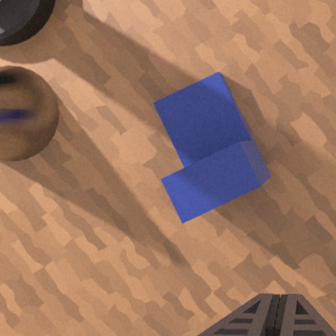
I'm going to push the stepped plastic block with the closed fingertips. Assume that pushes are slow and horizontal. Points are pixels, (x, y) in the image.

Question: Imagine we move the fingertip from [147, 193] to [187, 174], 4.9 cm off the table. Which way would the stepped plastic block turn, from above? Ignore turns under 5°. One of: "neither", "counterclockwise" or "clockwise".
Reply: neither
